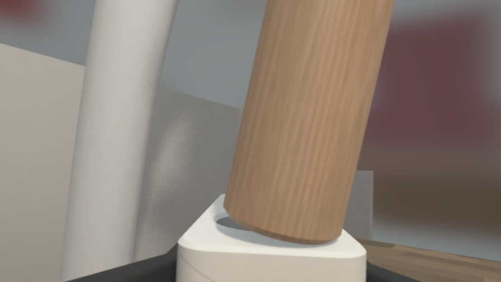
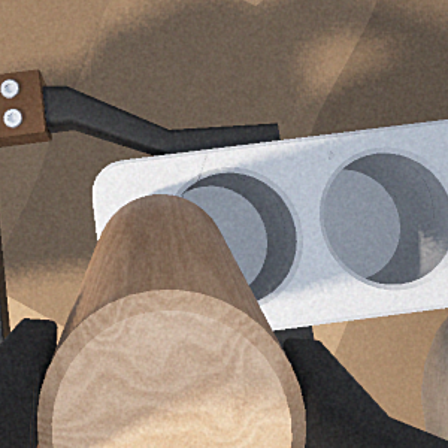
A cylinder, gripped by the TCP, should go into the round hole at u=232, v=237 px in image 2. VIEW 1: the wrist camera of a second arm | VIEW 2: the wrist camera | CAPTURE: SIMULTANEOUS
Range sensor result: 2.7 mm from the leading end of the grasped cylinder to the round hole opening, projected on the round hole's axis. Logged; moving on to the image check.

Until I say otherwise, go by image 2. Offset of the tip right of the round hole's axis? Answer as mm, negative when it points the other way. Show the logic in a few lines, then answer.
Tip at (161, 258), round hole at (232, 237)
Gap along the axis ≈ 2.7 mm
Pushed straight in, it lands at (160, 258)
Its miss has a component of 72.1 px left
Scale that way ≈ 4.0 px/mm
Offset = 72.1 / 4.0 = 18.0 mm
Answer: -18.0

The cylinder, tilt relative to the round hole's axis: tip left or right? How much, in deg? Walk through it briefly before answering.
Tip at (161, 258)
50 mm back along its center line: (163, 305)
If it were straight, that would be at (177, 257)
The difference has a component of 14.1 px left
At about 5.29 px/mm, that's 14.1 / 5.29 = 2.7 mm
Its rear end leans asin(2.7 / 50) = 3° that way, so its tip points right
Answer: Right, 3°

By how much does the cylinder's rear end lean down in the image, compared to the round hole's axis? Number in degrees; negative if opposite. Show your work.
Tip at (161, 258)
50 mm back along its center line: (163, 305)
If it were straight, that would be at (177, 257)
The difference has a component of 48.3 px down in the image
At about 5.43 px/mm, that's 48.3 / 5.43 = 8.9 mm
Its rear end leans asin(8.9 / 50) = 10° that way, so its tip points up in the image
Answer: 10

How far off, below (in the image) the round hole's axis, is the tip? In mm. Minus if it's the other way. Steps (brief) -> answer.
Tip at (161, 258), round hole at (232, 237)
Gap along the axis ≈ 2.7 mm
Pushed straight in, it lands at (160, 258)
Its miss has a component of 20.2 px down in the image
Scale that way ≈ 4.08 px/mm
Offset = 20.2 / 4.08 = 5.0 mm
Answer: 5.0

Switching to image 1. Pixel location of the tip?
(279, 223)

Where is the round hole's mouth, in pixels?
(267, 219)

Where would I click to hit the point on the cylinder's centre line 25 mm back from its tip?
(299, 132)

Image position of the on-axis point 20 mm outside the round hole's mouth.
(269, 158)

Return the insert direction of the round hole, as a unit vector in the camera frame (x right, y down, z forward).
[-0.04, 1.00, -0.04]

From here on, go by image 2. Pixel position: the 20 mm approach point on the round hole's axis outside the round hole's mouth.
(244, 235)

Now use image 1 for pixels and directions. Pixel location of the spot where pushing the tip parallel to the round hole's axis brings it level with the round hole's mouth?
(279, 233)
